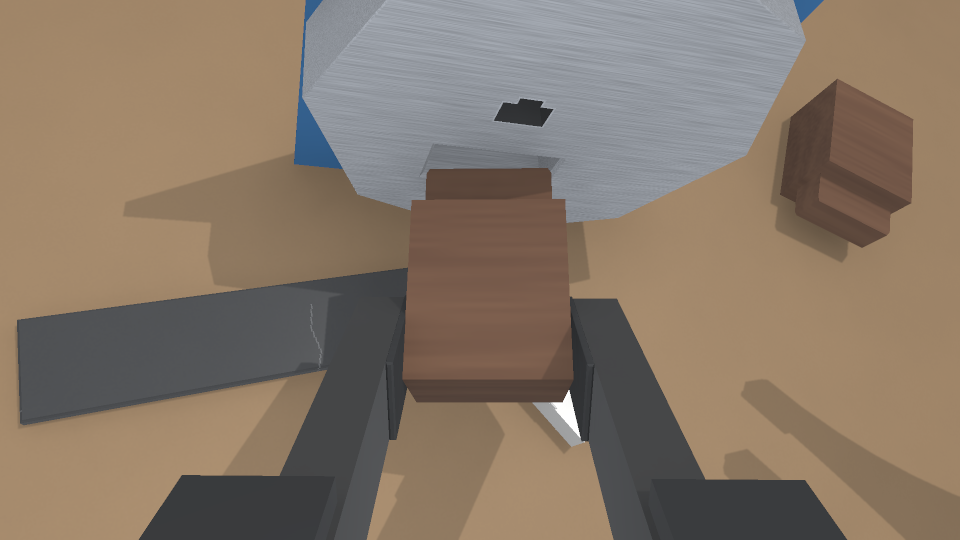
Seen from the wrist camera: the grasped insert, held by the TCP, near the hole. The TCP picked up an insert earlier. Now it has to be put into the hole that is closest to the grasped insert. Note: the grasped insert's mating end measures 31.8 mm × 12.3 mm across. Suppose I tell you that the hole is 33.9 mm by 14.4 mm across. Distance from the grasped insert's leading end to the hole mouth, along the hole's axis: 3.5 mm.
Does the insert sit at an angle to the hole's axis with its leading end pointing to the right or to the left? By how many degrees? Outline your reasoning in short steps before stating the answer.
Leading end at (489,179)
50 mm back along its center line: (488,365)
If it were straight, that would be at (502,365)
The difference has a component of 14.0 px to the left
At about 4.25 px/mm, that's 14.0 / 4.25 = 3.3 mm
Its rear end leans asin(3.3 / 50) = 4° that way, so its leading end points to the right
Answer: right, 4°
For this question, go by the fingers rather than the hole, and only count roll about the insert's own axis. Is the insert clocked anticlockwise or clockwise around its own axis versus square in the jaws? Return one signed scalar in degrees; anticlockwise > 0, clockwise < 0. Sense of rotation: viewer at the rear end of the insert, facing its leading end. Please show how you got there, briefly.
Across its leading end, its midline runs from (432,180) to (546,179)
Square in the fingers, that would run from (431,179) to (546,180)
So it's rolled about 2° anticlockwise
Answer: 2
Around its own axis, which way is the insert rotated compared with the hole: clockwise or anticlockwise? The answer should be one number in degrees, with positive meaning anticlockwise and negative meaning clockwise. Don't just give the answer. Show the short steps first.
Across its leading end, its midline runs from (432,180) to (546,179)
Matched to the hole, that would run from (433,171) to (542,188)
So it's rolled about 18° anticlockwise
Answer: 18
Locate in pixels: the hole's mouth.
(491,168)
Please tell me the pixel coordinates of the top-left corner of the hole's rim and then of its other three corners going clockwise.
(435,146), (561,160), (540,187), (423,175)
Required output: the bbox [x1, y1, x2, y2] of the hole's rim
[423, 146, 561, 187]
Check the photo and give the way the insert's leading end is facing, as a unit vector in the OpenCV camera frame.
[0.01, -0.93, 0.38]
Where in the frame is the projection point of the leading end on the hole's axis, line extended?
(492,179)
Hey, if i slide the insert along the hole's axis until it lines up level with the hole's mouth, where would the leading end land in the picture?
(488,168)
